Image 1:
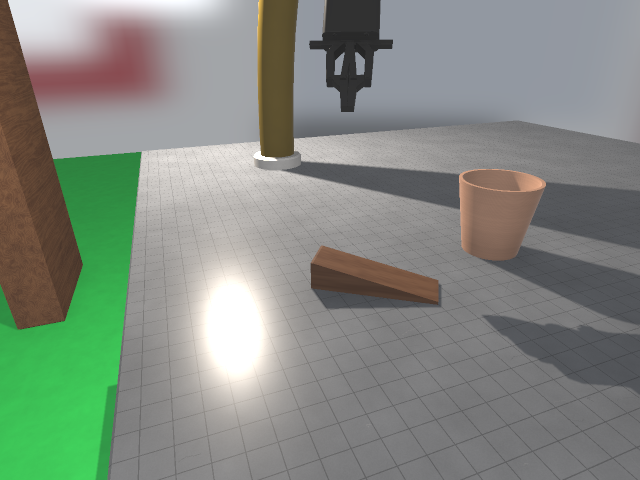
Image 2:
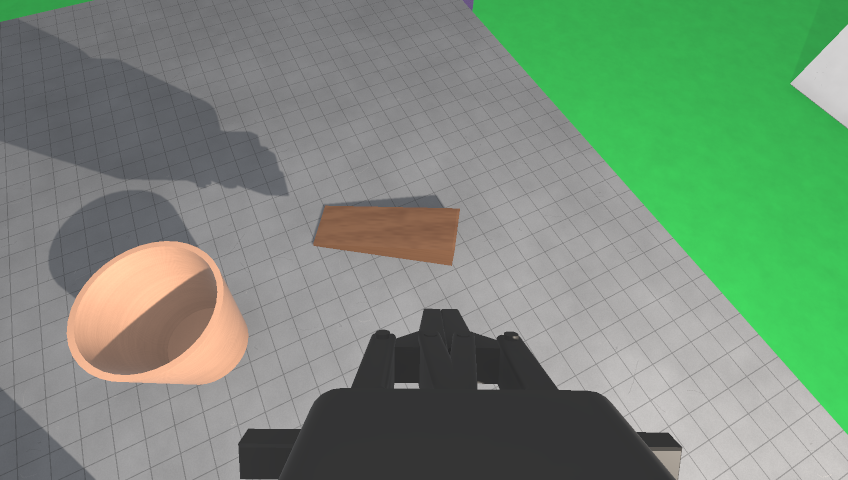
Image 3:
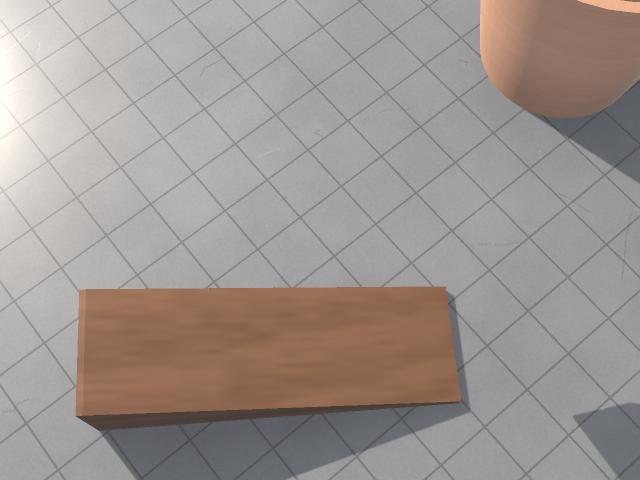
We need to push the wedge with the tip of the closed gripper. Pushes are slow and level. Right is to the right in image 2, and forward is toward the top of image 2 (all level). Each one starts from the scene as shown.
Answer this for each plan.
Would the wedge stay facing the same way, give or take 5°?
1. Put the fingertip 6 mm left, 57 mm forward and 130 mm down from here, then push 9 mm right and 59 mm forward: No
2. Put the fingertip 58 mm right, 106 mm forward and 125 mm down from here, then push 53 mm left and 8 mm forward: Yes
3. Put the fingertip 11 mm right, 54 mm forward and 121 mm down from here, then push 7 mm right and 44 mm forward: No
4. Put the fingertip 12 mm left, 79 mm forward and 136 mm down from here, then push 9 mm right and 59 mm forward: No
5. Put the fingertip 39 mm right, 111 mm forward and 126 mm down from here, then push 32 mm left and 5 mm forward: Yes
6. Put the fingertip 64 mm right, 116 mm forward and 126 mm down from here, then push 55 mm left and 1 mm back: Yes
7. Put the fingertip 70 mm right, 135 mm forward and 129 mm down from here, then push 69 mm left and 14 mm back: Yes
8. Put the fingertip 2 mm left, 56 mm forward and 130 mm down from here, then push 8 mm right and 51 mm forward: No
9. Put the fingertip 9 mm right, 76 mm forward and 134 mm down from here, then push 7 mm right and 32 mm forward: No
